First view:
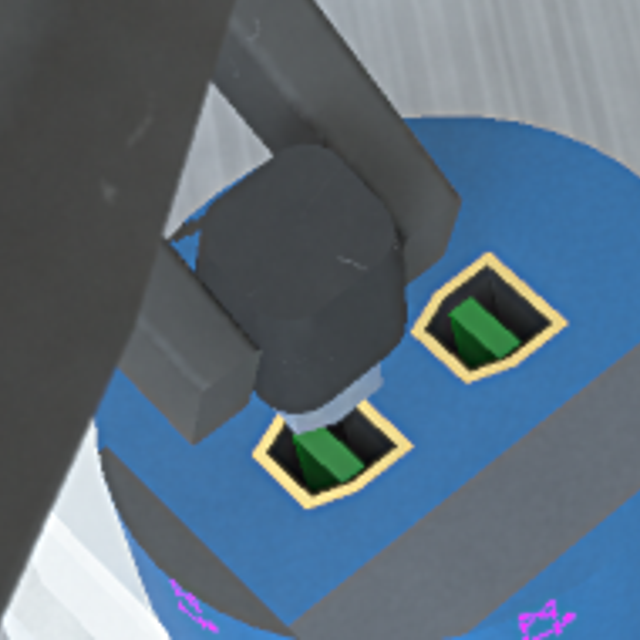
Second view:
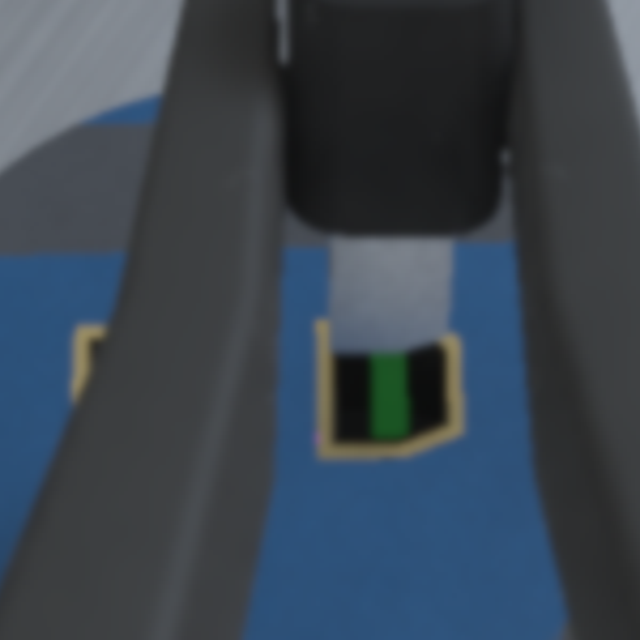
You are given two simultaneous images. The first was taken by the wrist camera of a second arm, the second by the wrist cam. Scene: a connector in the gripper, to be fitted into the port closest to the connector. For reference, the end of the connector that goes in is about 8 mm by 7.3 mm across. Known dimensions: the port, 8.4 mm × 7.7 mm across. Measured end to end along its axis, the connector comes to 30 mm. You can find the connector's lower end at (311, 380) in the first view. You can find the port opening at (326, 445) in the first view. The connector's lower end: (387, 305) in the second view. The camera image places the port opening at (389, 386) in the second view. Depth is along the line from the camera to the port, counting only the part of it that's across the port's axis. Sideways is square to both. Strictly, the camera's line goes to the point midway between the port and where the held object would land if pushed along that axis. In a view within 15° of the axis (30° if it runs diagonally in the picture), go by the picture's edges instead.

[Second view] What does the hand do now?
Tilt the connector's back end 3° left and 14° towards the camera, pivoting on its bottom. Shift the connector 0.6 mm towards the camera. Then push it straight in.
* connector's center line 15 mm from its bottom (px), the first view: (304, 307)
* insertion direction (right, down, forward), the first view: [0.00, 0.68, 0.73]
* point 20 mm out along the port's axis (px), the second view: (384, 234)
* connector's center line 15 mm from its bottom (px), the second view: (393, 131)
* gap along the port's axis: 10.0 mm
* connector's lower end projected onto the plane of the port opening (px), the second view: (389, 378)
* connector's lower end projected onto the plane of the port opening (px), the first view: (331, 449)
